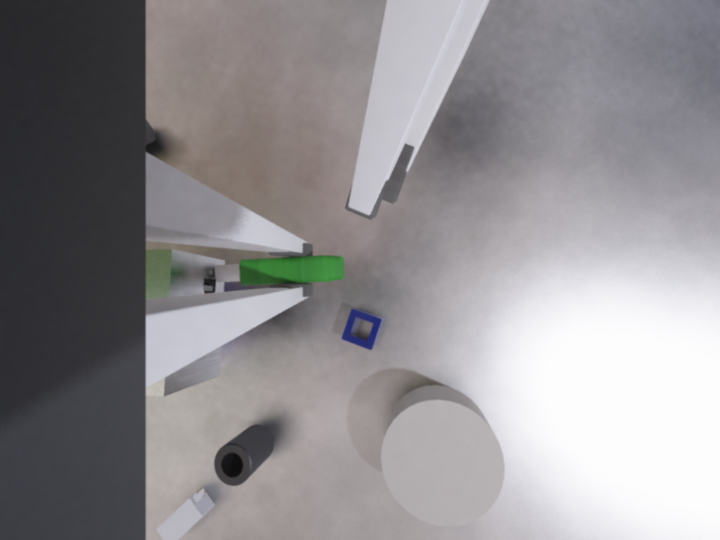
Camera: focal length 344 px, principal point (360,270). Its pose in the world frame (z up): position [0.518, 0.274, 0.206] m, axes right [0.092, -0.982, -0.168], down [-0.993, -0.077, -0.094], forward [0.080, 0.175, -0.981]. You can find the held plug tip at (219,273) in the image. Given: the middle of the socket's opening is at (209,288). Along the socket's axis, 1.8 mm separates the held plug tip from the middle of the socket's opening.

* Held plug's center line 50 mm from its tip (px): (333,268)
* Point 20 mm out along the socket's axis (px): (254,287)
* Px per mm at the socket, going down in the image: 2.4
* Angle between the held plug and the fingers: 95°
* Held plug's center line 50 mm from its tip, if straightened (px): (331,272)
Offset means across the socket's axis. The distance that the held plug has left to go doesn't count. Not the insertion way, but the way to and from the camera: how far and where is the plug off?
4.2 mm too far from the camera
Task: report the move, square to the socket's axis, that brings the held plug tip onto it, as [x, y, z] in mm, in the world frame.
[-6.4, -0.6, 3.8]
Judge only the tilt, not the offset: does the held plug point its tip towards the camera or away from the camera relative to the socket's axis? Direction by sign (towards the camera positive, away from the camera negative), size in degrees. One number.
4
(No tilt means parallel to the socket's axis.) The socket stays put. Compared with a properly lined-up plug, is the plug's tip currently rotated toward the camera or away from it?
The tip is rotated 4° toward the camera.
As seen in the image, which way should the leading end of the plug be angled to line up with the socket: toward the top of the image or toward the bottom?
top
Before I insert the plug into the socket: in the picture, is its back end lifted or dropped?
Lifted
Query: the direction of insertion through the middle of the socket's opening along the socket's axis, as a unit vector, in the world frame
[-0.09, 1.00, 0.00]
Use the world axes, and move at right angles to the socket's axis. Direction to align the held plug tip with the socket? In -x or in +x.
-x
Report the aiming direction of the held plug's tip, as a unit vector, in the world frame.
[-0.13, 0.99, 0.06]
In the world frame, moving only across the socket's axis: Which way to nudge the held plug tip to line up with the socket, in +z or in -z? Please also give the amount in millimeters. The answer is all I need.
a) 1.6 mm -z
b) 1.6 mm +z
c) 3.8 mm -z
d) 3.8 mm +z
d
